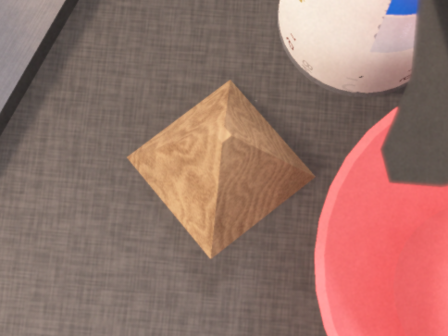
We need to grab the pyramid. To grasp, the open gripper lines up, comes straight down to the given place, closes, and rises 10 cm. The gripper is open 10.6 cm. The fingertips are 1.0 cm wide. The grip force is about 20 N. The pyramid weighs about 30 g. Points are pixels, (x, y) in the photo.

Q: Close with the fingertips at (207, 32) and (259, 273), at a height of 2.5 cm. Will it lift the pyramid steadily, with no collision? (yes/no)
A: no
